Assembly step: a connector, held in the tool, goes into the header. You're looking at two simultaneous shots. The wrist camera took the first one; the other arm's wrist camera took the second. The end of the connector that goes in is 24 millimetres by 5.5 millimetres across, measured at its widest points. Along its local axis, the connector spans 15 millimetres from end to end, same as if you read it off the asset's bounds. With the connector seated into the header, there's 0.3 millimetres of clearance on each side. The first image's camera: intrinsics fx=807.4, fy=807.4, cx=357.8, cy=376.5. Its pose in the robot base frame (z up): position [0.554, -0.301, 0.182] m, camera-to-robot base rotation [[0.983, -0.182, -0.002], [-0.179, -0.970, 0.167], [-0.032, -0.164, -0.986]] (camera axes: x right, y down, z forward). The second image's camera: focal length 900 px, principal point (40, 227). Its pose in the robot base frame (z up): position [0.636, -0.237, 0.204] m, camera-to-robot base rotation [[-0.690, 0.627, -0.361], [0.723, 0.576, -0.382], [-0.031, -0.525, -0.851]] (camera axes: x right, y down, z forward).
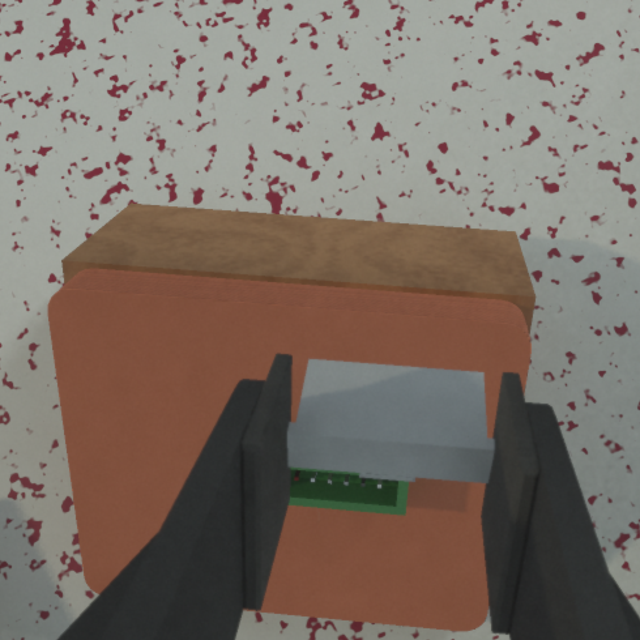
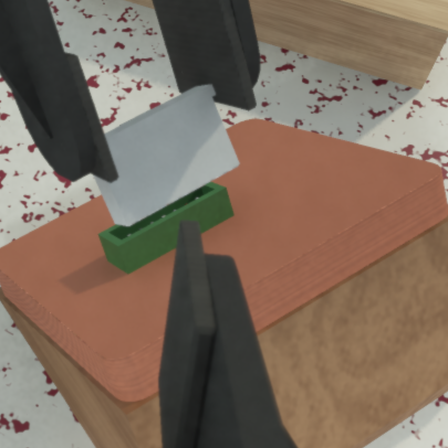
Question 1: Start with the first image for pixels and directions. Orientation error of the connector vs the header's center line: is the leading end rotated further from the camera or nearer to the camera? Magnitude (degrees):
12.4 deg nearer
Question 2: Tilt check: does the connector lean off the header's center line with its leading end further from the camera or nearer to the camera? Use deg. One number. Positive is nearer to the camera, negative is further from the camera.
+12.4
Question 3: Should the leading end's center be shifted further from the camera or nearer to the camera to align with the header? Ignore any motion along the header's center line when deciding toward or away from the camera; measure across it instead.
further
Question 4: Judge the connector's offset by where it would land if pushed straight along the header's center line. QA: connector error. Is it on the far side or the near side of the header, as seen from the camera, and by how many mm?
Near side, 32.4 mm
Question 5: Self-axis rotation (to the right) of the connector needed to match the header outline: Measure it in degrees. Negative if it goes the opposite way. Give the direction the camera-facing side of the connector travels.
0.0
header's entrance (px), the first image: (328, 486)
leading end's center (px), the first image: (394, 379)
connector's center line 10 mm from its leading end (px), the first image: (391, 428)
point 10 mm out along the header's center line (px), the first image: (321, 521)
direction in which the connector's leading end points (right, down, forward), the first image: [0.08, -0.64, 0.76]
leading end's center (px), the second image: (178, 195)
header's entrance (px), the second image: (161, 210)
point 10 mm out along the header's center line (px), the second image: (148, 170)
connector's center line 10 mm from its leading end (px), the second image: (156, 144)
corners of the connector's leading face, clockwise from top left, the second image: (115, 225), (224, 165), (240, 165), (128, 227)
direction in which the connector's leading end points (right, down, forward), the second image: [0.42, 0.89, 0.20]
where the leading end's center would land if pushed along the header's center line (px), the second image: (203, 277)
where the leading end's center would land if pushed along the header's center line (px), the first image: (399, 328)
